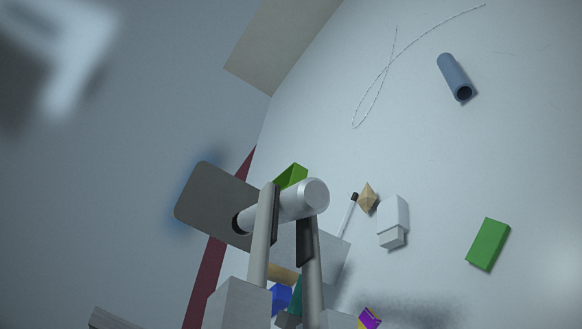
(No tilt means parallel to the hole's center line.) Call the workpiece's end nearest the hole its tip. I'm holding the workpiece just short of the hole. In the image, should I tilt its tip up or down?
Up

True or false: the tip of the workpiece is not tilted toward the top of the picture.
True

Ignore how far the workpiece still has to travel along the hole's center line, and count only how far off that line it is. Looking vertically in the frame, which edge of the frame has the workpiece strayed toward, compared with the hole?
The top edge

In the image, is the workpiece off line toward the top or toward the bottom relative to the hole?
Toward the top

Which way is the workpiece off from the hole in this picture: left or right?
left

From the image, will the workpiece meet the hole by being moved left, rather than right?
No

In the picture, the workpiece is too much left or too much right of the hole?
Too much left
